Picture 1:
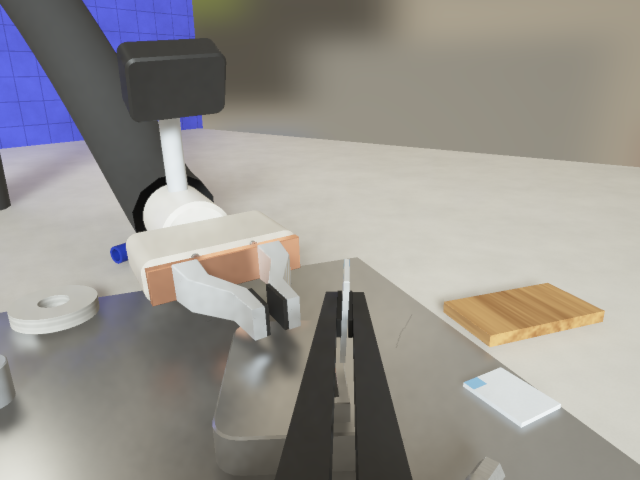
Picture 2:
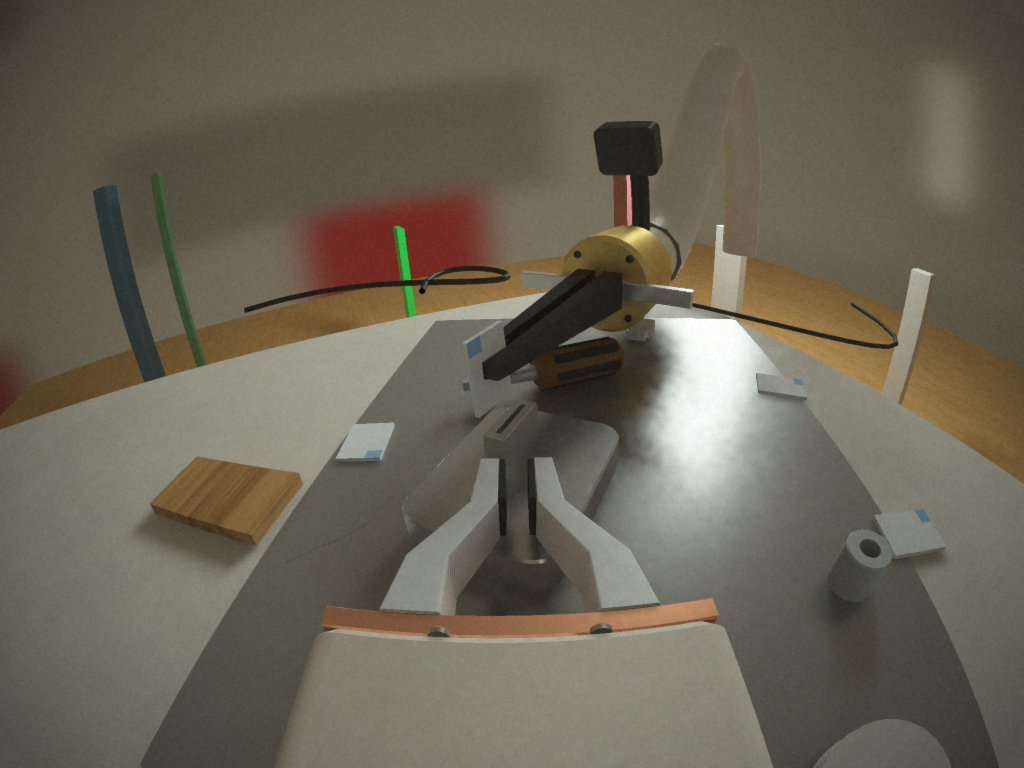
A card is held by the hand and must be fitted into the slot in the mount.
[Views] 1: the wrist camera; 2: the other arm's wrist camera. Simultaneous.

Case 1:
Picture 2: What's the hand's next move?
Tilt the card's top 3° right, pivoting on its lower end. Roll it 6° counterclockwise, as seen from its top. Move the card 6.5 mm right and 3.0 mm away from the camera. Then push it straight in.
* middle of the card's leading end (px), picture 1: (342, 346)
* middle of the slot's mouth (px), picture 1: (333, 377)
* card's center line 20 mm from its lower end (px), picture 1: (345, 299)
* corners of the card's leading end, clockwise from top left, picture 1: (340, 332), (345, 332), (345, 363), (339, 363)
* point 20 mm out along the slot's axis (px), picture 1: (332, 330)
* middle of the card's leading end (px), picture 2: (494, 403)
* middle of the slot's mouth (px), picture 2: (511, 417)
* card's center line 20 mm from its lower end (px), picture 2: (487, 359)
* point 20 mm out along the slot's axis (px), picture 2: (507, 376)
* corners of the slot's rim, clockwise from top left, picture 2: (520, 403), (525, 404), (500, 433), (495, 432)
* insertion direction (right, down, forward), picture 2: [0.07, 0.88, 0.47]
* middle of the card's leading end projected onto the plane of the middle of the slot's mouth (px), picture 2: (496, 422)
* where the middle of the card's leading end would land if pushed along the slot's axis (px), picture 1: (342, 368)
